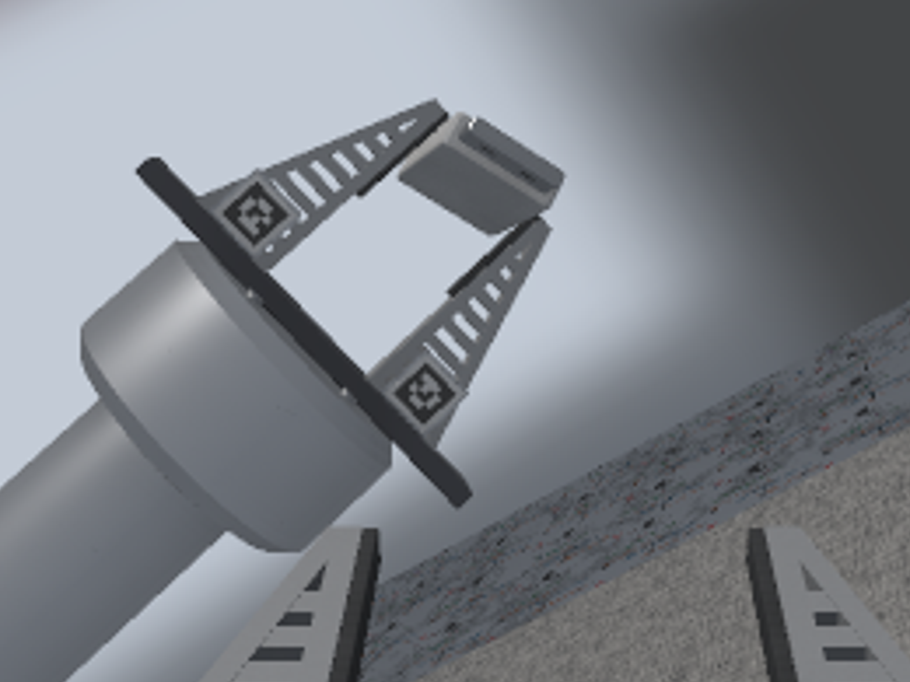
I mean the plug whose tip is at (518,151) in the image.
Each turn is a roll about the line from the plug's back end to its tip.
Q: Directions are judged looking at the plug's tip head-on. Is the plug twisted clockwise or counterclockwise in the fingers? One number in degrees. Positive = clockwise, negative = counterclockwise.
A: -17
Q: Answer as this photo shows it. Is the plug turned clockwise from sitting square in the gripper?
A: no
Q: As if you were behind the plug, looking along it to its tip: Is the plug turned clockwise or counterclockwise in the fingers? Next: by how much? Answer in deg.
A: clockwise, 17°
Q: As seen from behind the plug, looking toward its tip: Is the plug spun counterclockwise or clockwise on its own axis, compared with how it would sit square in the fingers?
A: clockwise
